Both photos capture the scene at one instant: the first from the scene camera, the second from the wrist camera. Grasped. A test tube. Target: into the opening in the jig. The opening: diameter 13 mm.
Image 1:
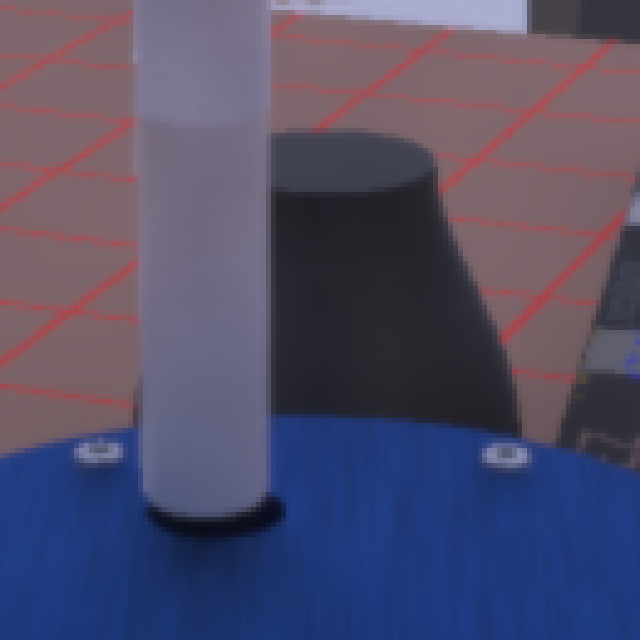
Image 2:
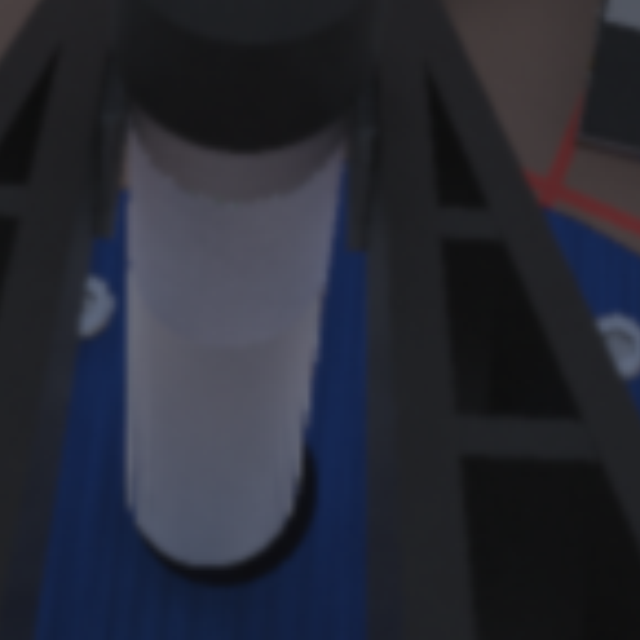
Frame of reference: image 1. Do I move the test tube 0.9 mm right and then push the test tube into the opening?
Yes. It's already straight, so go ahead.

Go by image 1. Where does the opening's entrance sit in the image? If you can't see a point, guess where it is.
x=215, y=510

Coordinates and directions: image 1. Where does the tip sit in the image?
x=205, y=494

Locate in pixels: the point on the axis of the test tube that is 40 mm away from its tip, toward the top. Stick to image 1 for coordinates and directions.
x=202, y=75

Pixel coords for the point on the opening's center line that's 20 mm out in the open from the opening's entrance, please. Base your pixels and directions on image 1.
x=213, y=307

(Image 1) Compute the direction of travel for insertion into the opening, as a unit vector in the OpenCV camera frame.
[0.00, 0.92, 0.39]

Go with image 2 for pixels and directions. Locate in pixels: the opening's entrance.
x=224, y=487

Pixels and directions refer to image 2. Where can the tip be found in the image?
x=212, y=480

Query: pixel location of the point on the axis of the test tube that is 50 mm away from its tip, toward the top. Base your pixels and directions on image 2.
x=236, y=146

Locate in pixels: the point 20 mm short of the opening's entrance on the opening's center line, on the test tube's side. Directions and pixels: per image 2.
x=234, y=372

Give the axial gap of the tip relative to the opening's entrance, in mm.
1.7 mm

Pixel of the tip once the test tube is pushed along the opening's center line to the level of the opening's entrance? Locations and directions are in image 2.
x=211, y=489

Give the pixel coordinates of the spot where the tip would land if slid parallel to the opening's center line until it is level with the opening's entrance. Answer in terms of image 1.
x=205, y=511

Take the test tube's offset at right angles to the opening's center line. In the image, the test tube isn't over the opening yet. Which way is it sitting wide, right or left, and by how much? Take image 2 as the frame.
Left, 0.9 mm

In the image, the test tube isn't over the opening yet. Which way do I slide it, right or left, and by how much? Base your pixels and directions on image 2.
Right, 0.9 mm
